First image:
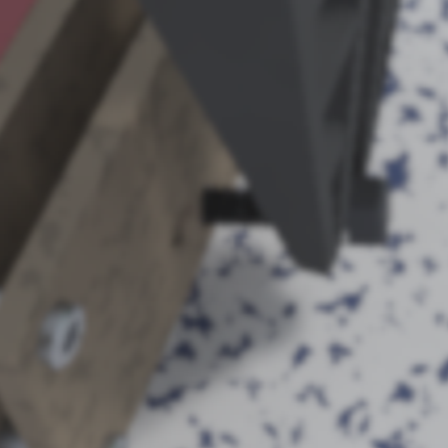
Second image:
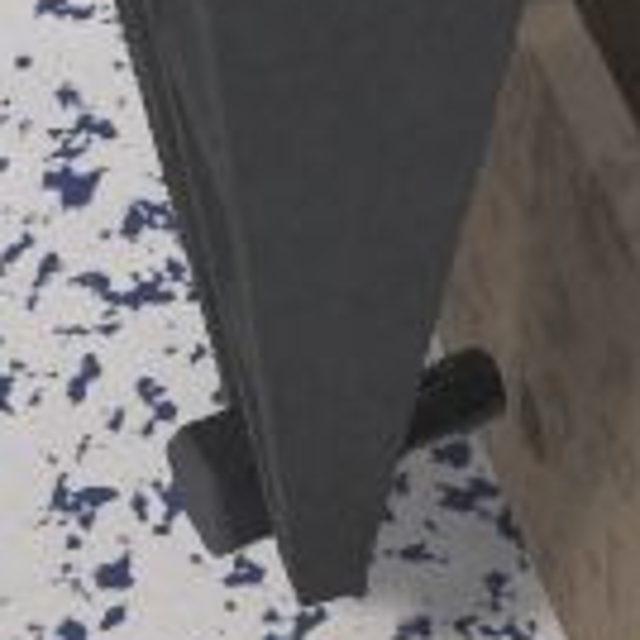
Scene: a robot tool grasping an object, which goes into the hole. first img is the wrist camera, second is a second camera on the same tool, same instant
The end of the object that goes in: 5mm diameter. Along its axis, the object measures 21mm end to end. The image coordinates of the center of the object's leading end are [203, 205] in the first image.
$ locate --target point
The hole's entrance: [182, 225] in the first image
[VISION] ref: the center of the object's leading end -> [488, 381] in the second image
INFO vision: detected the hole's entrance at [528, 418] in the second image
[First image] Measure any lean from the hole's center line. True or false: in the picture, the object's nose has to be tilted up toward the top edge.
True

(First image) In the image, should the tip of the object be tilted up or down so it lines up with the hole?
up

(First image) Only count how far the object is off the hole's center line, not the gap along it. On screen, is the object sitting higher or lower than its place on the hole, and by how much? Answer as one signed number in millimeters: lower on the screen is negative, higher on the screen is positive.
+2.8 mm

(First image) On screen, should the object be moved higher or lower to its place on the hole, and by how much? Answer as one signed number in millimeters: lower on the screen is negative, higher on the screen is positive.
-2.8 mm

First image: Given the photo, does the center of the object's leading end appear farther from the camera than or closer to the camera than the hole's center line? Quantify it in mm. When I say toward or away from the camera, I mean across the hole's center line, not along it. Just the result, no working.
closer, 4.6 mm
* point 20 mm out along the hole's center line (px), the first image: [347, 269]
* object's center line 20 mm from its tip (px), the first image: [380, 212]
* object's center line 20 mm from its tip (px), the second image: [205, 491]
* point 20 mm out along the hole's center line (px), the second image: [239, 498]
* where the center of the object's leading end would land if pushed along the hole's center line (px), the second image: [532, 369]
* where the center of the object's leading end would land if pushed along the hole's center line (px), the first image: [178, 199]
